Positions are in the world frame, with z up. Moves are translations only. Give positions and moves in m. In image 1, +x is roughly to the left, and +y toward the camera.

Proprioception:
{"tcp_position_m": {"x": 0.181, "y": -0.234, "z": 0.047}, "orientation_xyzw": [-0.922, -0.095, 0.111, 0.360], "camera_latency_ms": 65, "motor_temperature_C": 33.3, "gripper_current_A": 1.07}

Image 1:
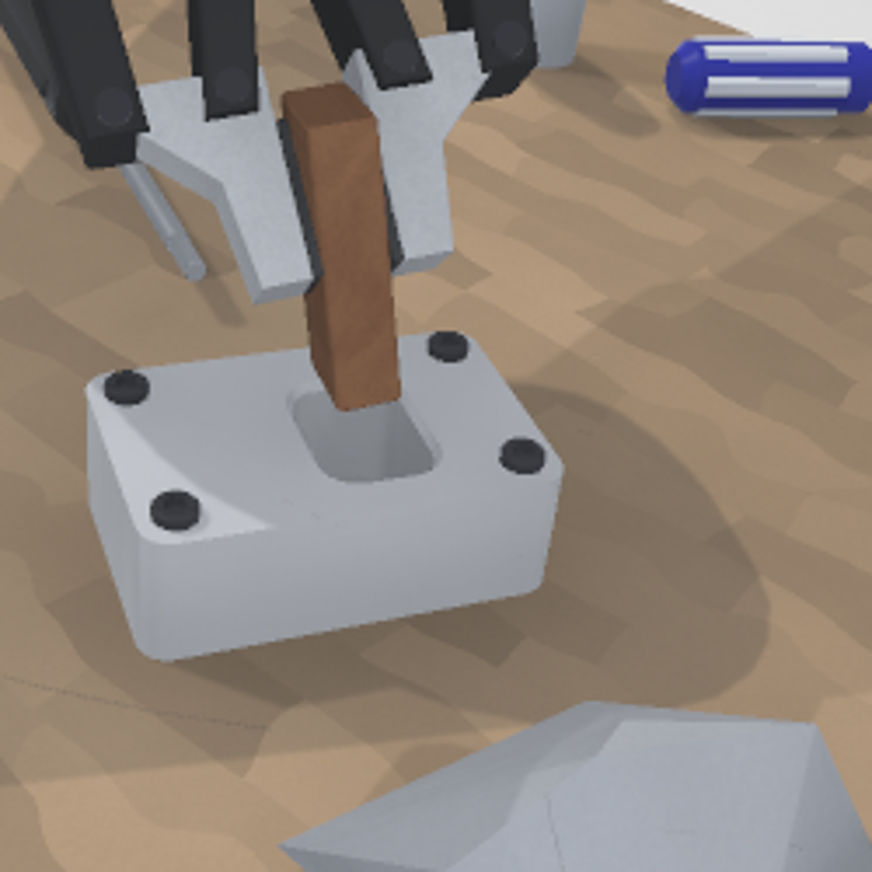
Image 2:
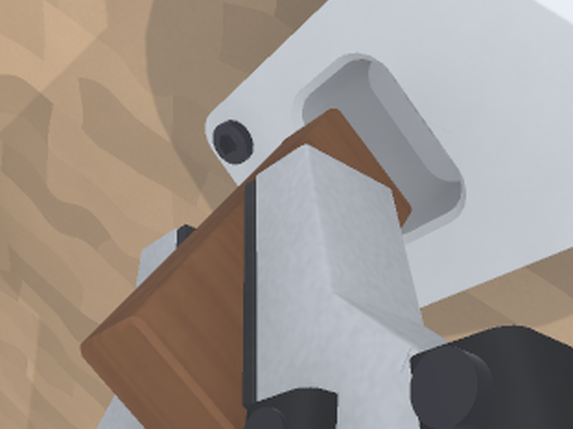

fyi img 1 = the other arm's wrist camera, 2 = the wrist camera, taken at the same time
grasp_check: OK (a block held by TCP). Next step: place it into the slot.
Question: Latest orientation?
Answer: [-0.922, -0.095, 0.111, 0.360]
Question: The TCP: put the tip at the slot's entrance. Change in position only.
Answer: {"x": -0.002, "y": -0.001, "z": -0.008}
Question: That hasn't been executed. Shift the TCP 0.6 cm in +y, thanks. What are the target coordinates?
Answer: {"x": 0.181, "y": -0.228, "z": 0.047}
